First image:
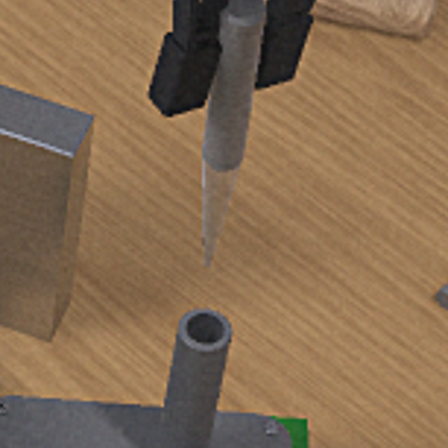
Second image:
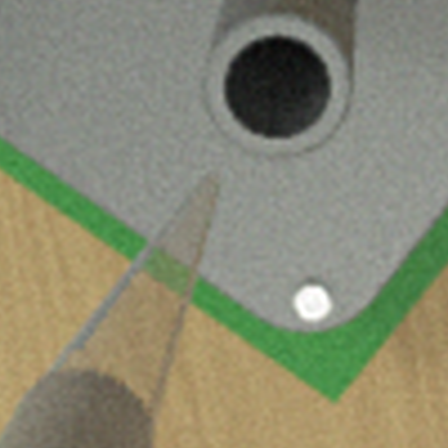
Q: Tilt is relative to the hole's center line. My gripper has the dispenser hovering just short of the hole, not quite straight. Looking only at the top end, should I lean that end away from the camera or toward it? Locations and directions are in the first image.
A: Away from the camera.
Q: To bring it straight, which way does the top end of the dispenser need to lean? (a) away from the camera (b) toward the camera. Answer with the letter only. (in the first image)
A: a
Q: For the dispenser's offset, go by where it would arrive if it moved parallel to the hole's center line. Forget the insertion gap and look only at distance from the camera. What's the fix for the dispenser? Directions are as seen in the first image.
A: Move it away from the camera.
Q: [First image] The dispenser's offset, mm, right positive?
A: -2.4 mm
